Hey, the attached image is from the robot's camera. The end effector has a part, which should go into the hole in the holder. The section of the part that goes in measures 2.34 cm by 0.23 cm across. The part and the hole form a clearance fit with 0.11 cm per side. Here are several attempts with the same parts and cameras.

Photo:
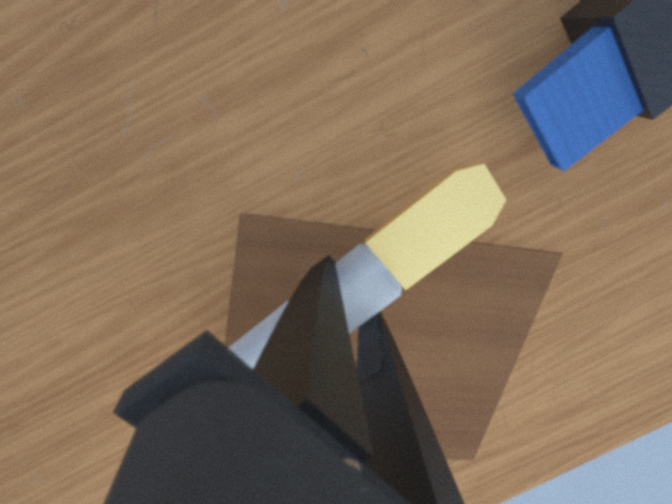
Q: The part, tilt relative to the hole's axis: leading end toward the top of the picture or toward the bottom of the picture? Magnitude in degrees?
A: Down, 1 degree
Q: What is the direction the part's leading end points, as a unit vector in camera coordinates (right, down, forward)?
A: [0.77, -0.60, -0.20]

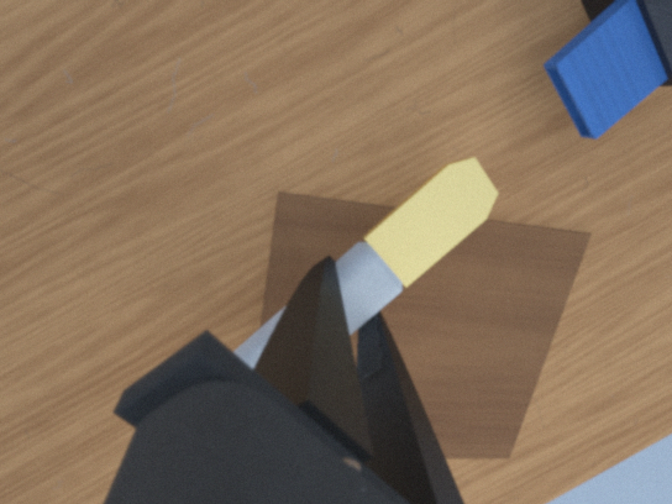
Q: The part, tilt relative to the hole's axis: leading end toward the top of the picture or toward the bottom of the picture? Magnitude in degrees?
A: 0 degrees
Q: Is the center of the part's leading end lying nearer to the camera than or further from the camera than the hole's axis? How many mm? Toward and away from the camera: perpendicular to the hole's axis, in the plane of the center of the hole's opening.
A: 0 mm
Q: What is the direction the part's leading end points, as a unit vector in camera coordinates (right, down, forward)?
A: [0.75, -0.65, -0.11]

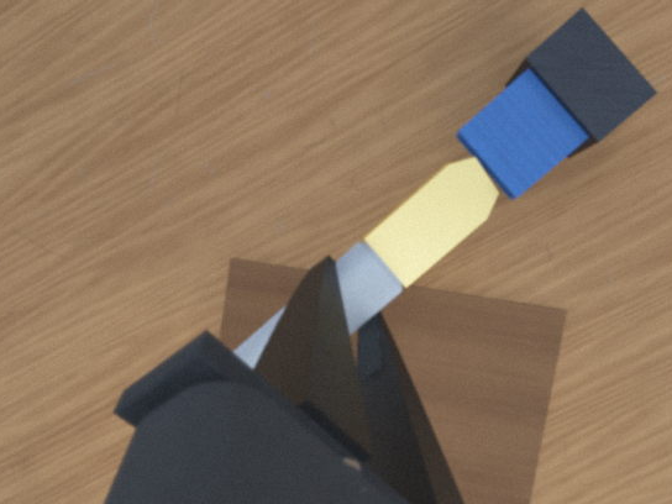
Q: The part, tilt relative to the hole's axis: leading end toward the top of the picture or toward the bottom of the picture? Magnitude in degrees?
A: 0 degrees
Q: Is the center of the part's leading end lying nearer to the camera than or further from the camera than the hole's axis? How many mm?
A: Nearer, 2 mm
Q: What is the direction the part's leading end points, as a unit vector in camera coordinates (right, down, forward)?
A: [0.75, -0.65, -0.12]

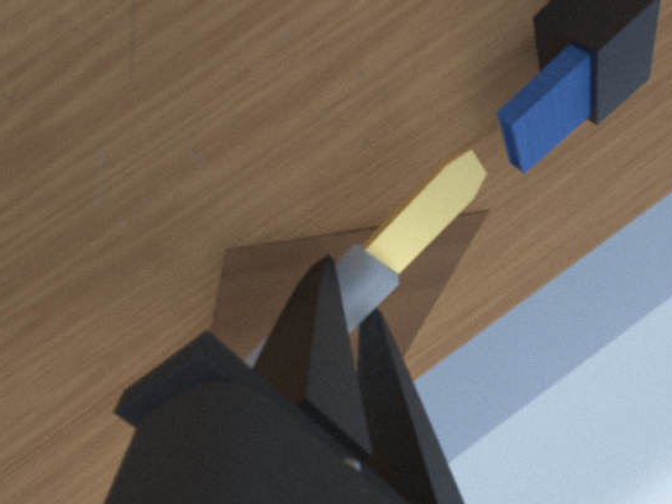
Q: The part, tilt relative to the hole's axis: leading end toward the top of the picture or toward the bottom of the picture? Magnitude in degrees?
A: Up, 4 degrees
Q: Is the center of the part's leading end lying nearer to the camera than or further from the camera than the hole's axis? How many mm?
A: Nearer, 9 mm
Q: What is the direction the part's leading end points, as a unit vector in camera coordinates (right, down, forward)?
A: [0.68, -0.70, -0.23]
